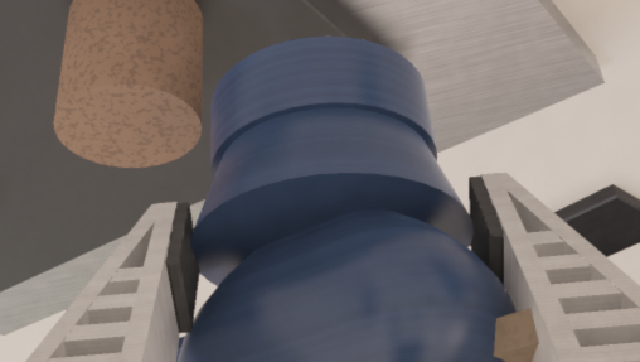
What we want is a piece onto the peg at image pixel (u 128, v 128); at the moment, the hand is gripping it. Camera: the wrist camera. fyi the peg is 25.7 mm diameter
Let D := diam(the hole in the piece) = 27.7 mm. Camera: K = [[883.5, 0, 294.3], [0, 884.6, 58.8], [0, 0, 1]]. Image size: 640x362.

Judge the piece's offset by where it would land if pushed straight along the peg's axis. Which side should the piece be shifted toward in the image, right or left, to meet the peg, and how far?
Left, 33.2 mm
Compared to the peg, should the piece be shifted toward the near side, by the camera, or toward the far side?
Toward the far side, 7.0 mm.
